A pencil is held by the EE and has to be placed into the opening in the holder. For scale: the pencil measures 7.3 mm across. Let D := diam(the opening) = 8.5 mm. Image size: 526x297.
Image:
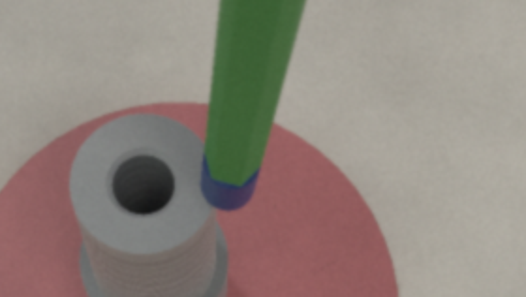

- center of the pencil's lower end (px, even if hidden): (227, 185)
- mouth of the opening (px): (143, 182)
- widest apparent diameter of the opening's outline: 63 px
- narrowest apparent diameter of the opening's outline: 60 px
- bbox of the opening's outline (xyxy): [111, 153, 174, 212]
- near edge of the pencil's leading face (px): (228, 205)
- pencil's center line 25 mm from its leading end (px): (237, 134)
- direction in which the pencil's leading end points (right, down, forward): [-0.04, 0.10, 0.99]
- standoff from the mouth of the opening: 0.4 mm
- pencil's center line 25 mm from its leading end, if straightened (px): (230, 113)
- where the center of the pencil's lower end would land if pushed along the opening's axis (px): (227, 186)
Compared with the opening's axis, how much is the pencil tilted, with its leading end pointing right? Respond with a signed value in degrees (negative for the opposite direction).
-1.5
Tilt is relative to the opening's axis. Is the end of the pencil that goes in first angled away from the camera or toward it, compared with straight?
away
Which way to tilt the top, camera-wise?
Away from the camera.
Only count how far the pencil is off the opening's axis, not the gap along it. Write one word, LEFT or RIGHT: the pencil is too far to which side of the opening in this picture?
RIGHT
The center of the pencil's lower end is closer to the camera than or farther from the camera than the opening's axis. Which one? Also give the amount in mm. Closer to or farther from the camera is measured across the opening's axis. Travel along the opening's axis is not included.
1.1 mm closer
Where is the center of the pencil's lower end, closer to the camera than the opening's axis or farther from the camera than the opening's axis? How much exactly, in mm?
1.1 mm closer
